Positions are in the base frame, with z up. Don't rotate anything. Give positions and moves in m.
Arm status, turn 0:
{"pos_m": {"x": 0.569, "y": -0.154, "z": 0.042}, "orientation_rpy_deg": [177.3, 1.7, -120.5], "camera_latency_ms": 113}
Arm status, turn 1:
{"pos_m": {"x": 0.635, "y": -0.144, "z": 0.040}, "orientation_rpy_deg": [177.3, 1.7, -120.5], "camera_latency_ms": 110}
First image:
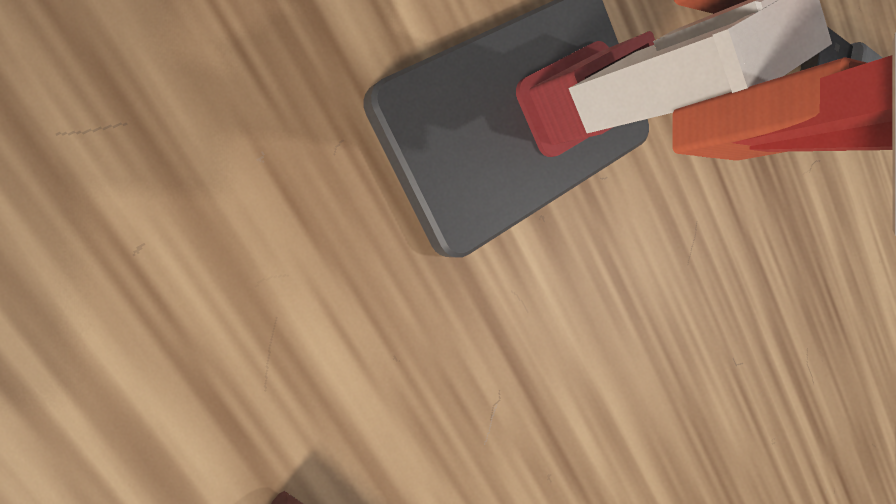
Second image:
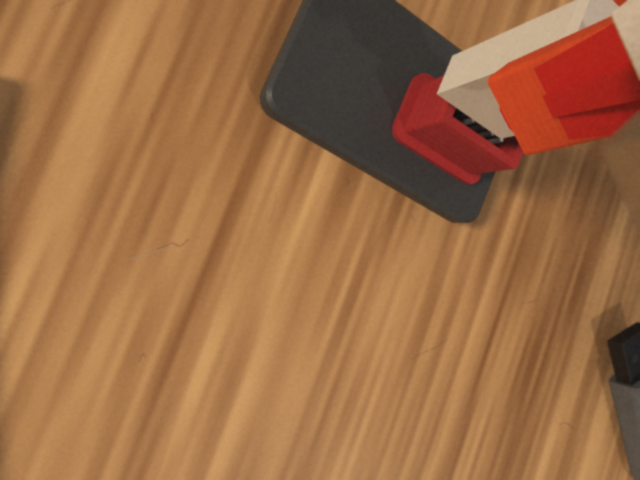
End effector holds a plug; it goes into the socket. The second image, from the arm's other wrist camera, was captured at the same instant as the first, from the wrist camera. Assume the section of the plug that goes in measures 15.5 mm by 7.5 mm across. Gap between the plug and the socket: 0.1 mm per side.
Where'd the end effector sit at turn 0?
{"x": 0.569, "y": -0.154, "z": 0.042}
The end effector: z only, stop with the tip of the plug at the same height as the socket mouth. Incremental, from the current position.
{"x": 0.000, "y": 0.000, "z": -0.003}
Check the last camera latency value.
110 ms
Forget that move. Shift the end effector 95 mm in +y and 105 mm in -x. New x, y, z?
{"x": 0.530, "y": -0.049, "z": 0.040}
